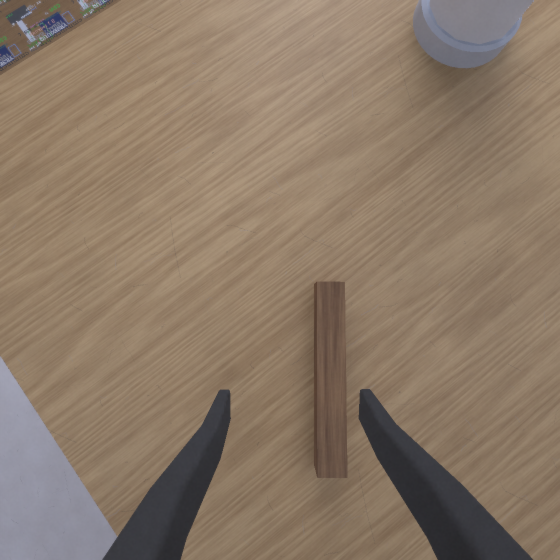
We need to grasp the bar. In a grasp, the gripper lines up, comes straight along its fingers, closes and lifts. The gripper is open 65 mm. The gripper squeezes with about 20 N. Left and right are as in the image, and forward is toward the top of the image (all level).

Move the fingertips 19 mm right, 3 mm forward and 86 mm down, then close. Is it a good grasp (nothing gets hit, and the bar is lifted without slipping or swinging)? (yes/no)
yes

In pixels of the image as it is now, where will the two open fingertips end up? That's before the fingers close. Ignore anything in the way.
(271, 369) and (353, 369)

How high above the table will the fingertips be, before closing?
5 mm

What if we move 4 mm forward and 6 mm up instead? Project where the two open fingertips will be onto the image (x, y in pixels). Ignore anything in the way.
(228, 400) and (362, 399)

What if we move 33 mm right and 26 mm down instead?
(292, 392) and (401, 391)

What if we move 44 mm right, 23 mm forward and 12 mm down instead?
(314, 355) and (431, 355)

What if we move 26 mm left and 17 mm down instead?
(187, 396) and (303, 396)

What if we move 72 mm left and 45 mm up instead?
(7, 443) and (193, 442)

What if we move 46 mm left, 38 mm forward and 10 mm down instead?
(150, 328) and (269, 328)

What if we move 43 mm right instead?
(315, 404) and (443, 404)
